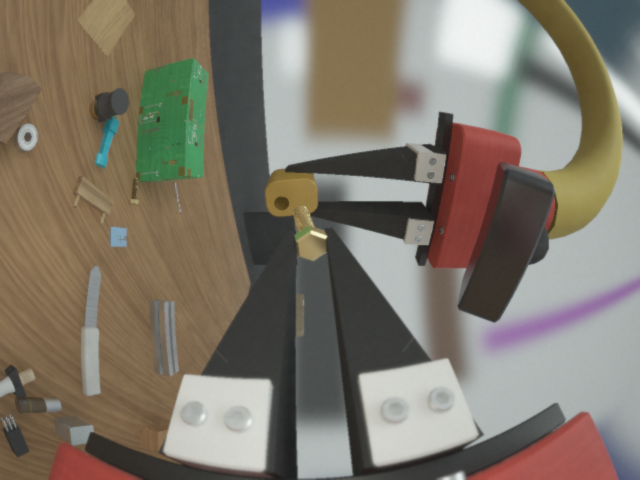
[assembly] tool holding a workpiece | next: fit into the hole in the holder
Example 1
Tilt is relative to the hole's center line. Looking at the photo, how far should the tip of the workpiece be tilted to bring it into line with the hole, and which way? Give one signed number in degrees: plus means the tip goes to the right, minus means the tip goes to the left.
6°

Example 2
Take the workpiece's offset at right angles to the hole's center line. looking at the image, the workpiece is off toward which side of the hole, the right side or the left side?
the right side
